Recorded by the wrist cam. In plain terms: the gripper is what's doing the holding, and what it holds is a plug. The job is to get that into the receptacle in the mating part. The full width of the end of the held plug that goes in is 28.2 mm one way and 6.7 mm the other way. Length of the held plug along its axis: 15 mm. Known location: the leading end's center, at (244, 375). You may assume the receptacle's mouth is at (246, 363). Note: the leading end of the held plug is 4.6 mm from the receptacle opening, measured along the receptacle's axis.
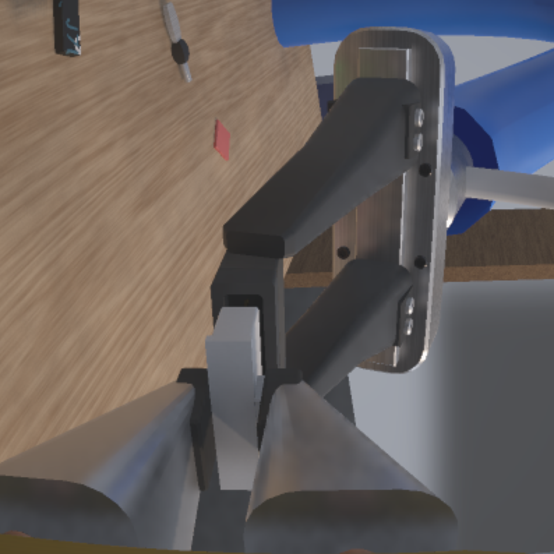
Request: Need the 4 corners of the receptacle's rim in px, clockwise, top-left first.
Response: (222, 294), (262, 294), (268, 425), (233, 425)

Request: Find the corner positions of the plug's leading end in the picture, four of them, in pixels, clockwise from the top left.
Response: (220, 306), (258, 306), (265, 437), (231, 437)

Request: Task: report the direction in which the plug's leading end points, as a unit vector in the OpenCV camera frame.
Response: [0.00, -0.42, 0.91]

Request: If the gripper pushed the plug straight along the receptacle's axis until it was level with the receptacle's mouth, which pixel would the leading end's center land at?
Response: (246, 363)
